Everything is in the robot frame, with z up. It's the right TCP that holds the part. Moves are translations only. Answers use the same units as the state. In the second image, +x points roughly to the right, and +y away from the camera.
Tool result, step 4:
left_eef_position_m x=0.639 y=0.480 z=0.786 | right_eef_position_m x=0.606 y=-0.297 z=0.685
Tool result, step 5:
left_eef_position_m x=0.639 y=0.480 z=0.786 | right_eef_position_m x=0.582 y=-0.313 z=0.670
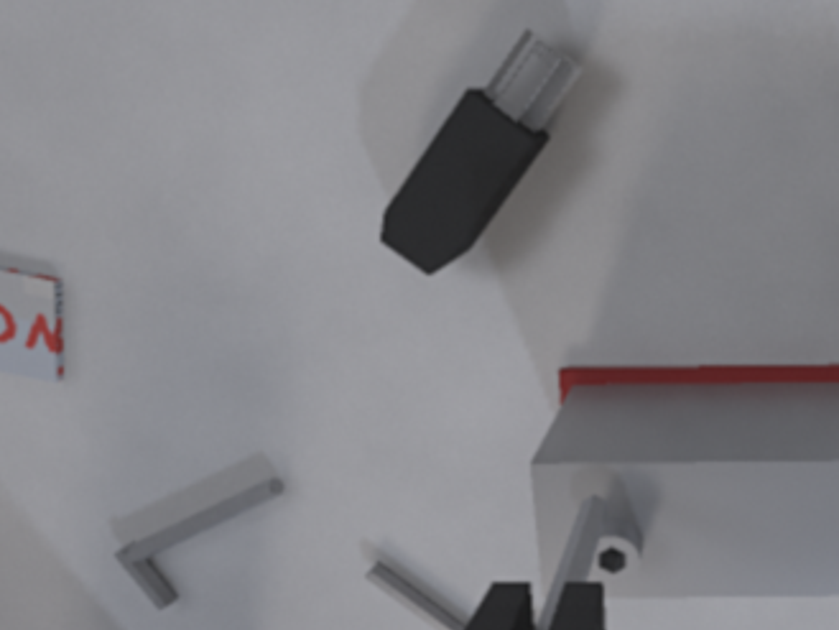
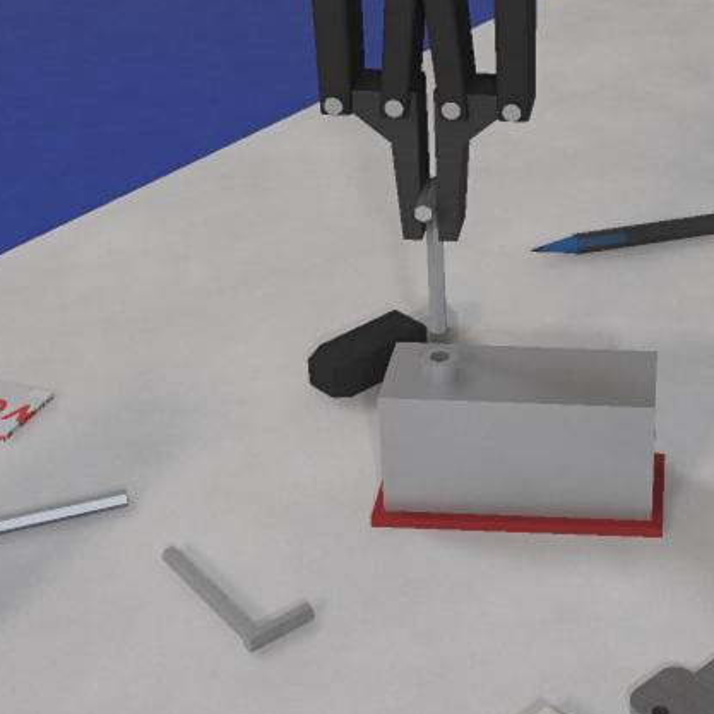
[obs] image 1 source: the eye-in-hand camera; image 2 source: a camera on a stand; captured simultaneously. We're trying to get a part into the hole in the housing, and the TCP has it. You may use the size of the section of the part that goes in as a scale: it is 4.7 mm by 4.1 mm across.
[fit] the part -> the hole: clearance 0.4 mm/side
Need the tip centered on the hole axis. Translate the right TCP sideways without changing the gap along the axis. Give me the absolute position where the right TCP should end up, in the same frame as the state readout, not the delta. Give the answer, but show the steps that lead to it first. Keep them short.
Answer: Now at x=0.582 y=-0.313 z=0.670
Move by x=0.001 y=-0.012 z=0.000
x: 0.582 + 0.001 = 0.583
y: -0.313 - 0.012 = -0.325
z: 0.670 + 0.000 = 0.670
So: x=0.583 y=-0.325 z=0.670
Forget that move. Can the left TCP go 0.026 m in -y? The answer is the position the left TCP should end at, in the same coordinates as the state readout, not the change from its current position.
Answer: x=0.639 y=0.454 z=0.786
